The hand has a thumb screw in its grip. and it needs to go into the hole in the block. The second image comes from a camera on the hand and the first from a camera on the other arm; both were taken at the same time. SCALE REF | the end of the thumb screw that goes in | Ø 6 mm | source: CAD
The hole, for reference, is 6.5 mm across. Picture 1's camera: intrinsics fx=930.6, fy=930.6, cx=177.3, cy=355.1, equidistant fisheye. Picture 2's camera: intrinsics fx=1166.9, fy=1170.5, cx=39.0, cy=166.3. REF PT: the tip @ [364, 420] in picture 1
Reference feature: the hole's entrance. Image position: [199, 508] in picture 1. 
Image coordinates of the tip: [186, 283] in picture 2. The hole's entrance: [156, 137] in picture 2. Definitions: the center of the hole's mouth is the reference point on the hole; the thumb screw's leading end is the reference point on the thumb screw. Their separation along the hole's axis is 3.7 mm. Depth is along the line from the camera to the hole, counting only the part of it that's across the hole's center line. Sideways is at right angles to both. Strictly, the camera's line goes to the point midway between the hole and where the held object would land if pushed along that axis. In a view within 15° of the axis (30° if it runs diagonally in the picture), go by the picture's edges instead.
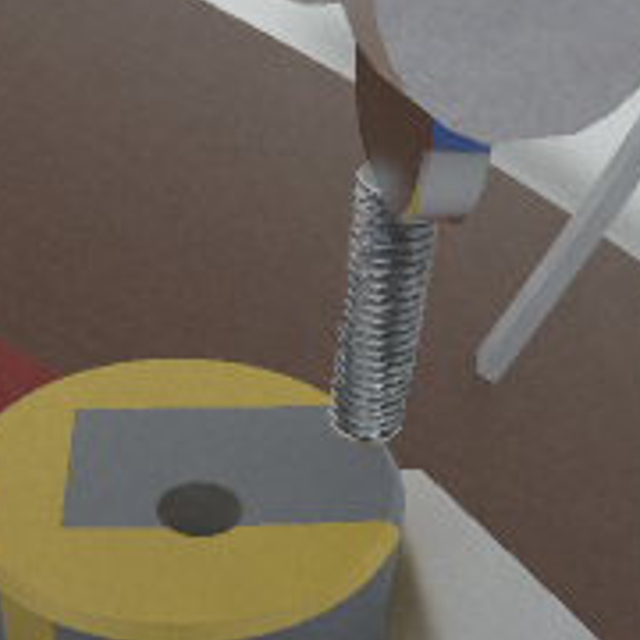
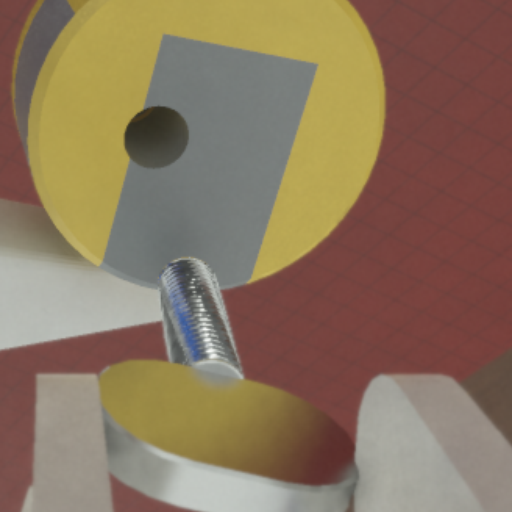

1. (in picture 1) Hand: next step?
Tilt the thumb screw's tail end 8.7° farther from the camera, pivoting on its tip. Shift the thumb screw 12.0 mm left and 8.0 mm closer to the camera. Then slide it straight in.
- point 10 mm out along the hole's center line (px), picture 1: [201, 394]
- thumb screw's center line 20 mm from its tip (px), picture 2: [209, 384]
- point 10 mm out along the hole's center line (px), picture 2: [180, 175]
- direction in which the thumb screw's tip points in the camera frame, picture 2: [0.03, -0.32, 0.95]
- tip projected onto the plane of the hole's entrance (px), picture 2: [178, 266]
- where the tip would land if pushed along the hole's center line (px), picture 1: [359, 458]

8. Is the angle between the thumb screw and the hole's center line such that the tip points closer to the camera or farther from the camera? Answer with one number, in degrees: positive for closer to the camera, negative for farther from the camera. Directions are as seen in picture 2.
-6.3

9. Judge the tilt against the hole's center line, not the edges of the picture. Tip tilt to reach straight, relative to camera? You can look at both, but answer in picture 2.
6.3° toward the camera.
